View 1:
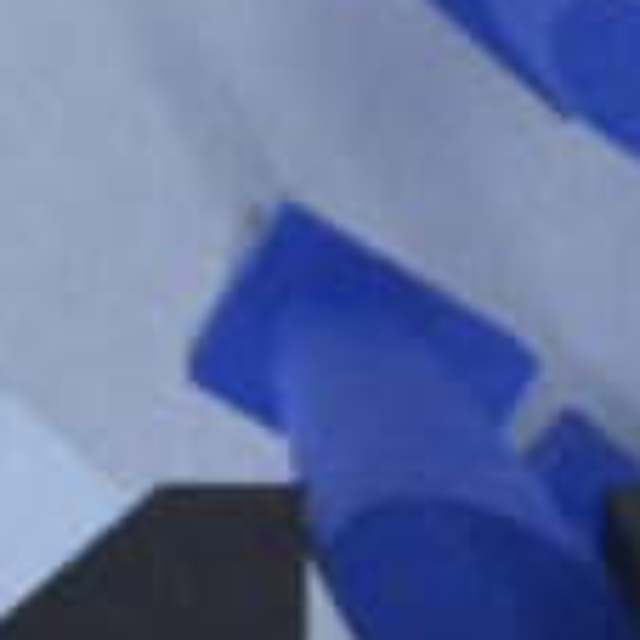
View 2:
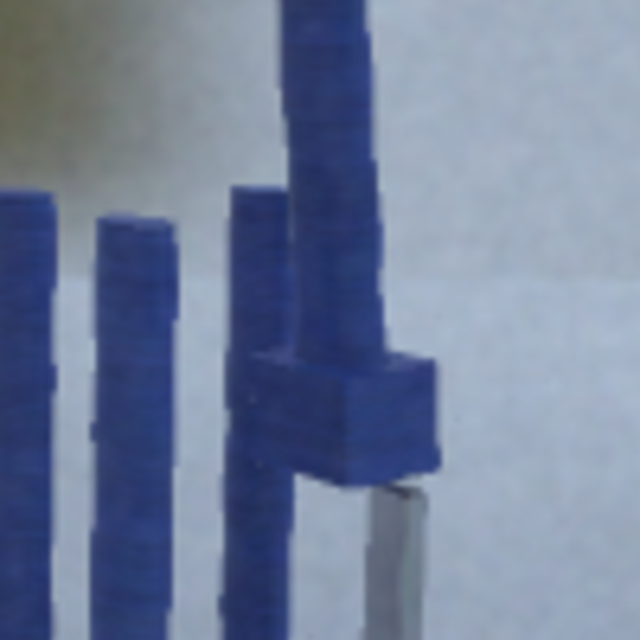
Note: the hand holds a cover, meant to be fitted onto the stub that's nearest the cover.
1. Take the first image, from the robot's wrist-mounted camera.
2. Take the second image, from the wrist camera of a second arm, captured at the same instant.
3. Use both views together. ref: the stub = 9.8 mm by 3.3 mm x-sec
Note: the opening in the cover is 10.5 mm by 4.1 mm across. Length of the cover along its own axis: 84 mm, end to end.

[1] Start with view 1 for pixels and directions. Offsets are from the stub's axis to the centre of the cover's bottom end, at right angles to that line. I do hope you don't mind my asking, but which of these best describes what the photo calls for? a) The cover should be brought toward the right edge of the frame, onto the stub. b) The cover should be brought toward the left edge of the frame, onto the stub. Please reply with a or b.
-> b
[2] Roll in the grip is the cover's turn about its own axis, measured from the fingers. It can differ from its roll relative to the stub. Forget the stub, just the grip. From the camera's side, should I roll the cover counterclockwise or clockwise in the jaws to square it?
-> counterclockwise
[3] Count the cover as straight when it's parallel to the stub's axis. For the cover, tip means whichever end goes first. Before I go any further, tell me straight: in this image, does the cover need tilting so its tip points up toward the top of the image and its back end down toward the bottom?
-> Yes
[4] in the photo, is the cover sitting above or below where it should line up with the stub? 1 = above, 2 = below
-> 1
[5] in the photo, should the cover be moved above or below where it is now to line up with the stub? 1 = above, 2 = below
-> 2
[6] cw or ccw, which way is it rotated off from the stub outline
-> ccw
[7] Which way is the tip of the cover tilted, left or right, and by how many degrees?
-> Left, 2 degrees
